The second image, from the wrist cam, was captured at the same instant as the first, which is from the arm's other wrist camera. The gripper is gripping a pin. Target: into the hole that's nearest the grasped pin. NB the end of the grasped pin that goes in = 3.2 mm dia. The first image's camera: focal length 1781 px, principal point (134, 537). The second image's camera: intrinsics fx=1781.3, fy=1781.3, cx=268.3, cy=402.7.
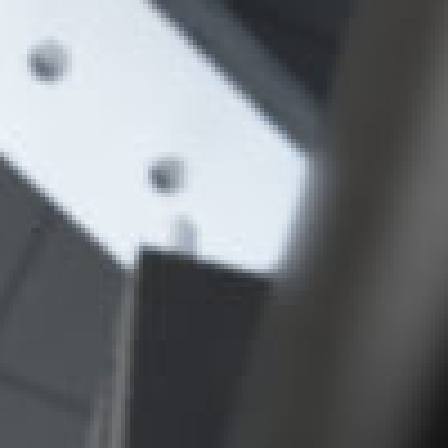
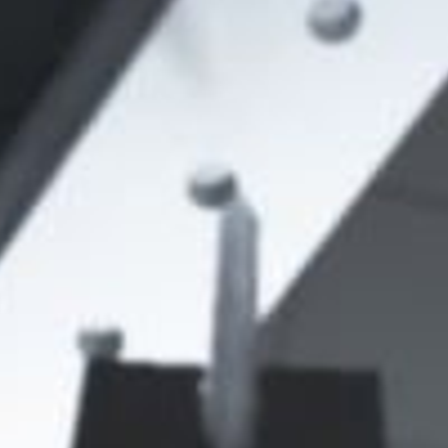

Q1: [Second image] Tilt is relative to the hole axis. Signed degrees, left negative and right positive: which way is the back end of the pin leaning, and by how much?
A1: -7°
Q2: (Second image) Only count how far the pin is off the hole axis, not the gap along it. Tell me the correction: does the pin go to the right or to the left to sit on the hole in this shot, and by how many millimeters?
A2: To the left, 2.0 millimeters
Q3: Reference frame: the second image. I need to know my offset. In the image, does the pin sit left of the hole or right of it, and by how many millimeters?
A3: Right of it, 2.0 mm
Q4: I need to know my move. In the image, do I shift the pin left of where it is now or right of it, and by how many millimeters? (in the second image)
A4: Left of it, 2.0 mm
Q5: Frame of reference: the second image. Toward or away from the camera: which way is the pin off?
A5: Toward the camera
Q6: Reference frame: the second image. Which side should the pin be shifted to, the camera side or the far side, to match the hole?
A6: The far side, 1.1 mm.
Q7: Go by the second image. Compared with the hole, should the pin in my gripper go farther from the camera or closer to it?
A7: It should go farther from the camera.
